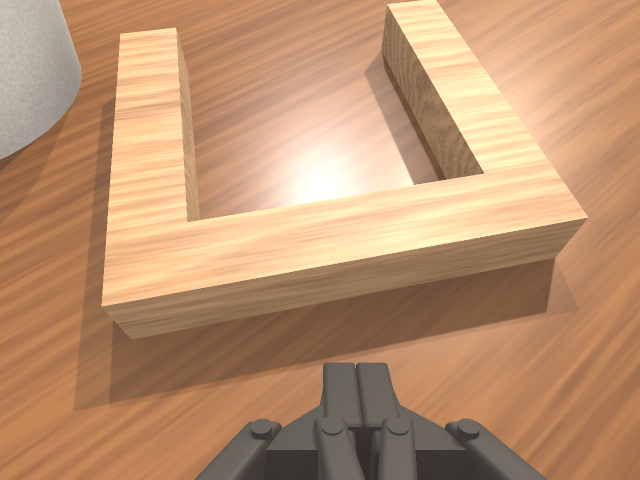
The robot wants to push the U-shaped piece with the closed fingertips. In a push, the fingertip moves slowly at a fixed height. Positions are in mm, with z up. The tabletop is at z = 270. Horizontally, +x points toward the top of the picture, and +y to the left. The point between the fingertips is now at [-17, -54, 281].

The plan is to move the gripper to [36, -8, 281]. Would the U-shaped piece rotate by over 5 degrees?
Yes
